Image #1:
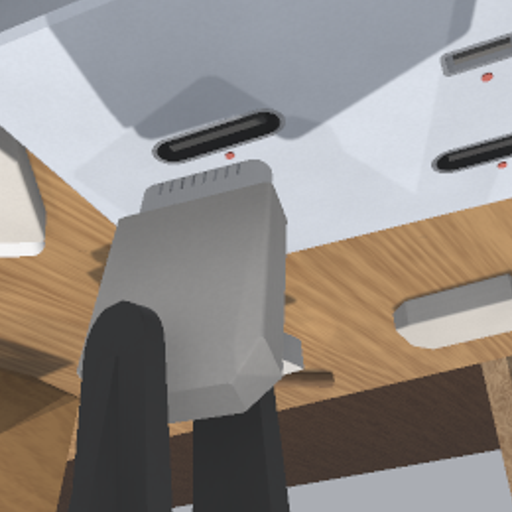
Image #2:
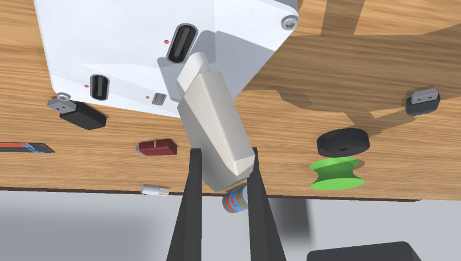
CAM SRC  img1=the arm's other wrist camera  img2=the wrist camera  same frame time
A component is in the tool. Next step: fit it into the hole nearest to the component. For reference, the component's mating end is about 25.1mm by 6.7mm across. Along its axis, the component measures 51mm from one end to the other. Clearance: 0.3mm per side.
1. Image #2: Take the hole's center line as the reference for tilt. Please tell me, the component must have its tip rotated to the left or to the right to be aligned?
To the right.

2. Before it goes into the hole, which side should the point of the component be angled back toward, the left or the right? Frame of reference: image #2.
It should be angled back toward the right.

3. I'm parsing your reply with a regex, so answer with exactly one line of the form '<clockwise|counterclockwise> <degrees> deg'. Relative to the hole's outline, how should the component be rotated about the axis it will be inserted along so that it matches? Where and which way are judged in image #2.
counterclockwise 3 deg

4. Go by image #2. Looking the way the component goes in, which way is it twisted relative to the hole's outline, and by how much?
Clockwise, 3°

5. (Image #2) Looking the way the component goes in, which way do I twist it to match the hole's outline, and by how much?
Counterclockwise, 3°

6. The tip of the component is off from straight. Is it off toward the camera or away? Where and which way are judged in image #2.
toward

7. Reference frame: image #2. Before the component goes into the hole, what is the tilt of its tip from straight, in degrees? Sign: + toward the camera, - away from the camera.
+6°

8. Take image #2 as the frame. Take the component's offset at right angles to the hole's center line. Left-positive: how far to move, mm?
3.8 mm

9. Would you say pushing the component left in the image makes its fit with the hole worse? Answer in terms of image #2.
No

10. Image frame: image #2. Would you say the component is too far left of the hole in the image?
No

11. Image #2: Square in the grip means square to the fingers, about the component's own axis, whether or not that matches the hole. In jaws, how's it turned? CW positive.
+27°

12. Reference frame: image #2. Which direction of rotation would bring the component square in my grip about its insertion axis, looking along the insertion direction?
Counterclockwise

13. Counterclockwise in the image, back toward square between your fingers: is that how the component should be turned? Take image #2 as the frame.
Yes
